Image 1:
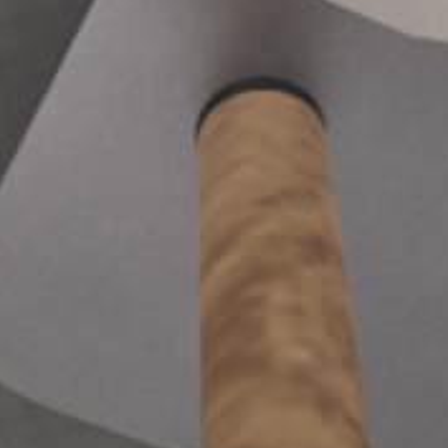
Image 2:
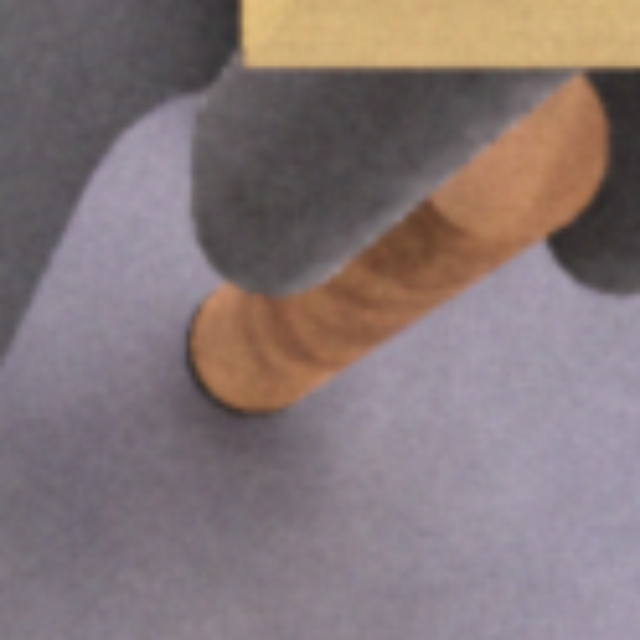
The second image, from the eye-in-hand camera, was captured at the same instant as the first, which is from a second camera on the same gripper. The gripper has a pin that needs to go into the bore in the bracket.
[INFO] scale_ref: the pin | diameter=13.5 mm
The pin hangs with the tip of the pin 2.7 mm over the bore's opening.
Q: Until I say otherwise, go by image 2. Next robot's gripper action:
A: It's lined up and straight, so push it straight in.
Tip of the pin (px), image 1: (262, 147)
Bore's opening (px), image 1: (260, 134)
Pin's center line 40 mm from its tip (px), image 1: (281, 399)
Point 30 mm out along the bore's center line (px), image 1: (274, 307)
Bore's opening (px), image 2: (253, 348)
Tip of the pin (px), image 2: (259, 343)
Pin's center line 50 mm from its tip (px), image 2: (414, 218)
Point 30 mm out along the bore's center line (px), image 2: (334, 282)
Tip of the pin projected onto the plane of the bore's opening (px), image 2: (253, 348)
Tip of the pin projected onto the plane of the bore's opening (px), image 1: (260, 134)
